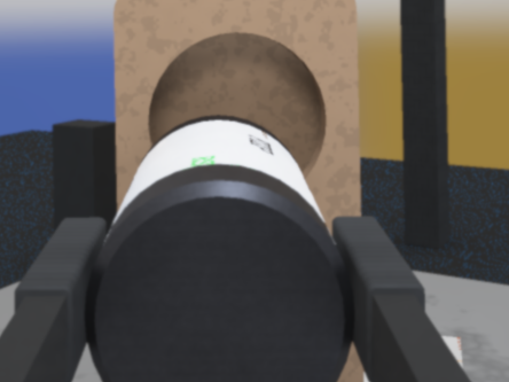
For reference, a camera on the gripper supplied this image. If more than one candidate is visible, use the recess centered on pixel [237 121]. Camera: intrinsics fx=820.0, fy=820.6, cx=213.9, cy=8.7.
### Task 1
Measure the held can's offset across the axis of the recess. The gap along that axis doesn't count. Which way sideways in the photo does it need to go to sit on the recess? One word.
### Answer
right
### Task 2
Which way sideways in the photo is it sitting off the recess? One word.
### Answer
left
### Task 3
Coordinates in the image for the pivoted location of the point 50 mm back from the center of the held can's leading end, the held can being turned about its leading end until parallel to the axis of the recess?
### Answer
(234, 261)
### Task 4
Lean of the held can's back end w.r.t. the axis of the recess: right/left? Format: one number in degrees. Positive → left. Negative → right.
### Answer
3
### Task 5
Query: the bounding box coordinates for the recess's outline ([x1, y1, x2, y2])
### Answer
[148, 33, 325, 210]
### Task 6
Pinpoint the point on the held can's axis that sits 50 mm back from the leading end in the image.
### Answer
(219, 265)
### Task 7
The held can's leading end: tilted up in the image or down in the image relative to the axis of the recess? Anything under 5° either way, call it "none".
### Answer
none
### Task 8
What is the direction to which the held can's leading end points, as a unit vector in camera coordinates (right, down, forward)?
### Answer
[0.00, -0.02, 1.00]
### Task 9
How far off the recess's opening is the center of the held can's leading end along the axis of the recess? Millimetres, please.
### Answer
Hard to tell when looking along the axis: about 6 to 28 mm. A side view would help.
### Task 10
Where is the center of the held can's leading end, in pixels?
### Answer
(218, 199)
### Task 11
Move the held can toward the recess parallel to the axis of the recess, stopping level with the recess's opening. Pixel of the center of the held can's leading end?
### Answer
(216, 191)
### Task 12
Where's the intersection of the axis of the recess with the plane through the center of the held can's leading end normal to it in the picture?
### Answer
(241, 127)
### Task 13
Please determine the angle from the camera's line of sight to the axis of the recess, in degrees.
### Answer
9°
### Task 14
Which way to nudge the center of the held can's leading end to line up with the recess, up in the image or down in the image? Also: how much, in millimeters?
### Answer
Up, 18 mm
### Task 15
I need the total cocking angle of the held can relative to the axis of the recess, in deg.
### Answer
3°
